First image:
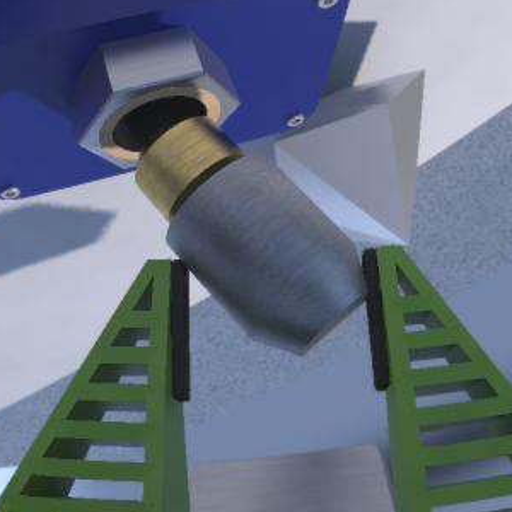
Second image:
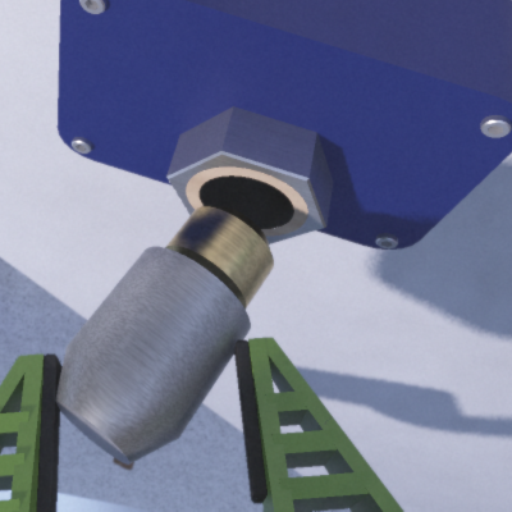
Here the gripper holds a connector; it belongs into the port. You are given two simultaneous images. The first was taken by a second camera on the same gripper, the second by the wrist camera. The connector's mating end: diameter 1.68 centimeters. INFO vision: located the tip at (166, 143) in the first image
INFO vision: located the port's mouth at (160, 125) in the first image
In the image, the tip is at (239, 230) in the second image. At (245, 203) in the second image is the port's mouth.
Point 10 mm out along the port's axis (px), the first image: (177, 174)
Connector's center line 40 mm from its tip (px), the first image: (331, 321)
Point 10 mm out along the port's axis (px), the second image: (234, 253)
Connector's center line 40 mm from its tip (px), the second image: (94, 428)
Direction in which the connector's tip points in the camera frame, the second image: [0.57, -0.65, 0.50]
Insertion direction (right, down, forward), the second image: [0.25, -0.77, 0.58]
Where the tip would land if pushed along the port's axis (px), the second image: (244, 208)
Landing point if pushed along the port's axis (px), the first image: (159, 120)
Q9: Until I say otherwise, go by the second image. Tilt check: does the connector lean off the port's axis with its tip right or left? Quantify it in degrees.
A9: Right, 20 degrees
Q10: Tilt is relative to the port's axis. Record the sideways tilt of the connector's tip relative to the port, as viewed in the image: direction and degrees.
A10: Right, 20°
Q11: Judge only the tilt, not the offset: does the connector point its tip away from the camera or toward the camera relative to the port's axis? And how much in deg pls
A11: 0 degrees
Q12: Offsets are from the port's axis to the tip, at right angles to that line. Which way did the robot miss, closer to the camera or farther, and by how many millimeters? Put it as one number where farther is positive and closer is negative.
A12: +2 mm
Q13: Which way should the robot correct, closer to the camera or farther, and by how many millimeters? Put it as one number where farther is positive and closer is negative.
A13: -2 mm
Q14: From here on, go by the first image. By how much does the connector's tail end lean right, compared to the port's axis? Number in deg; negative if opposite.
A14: +20
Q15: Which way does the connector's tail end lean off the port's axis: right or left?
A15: Right
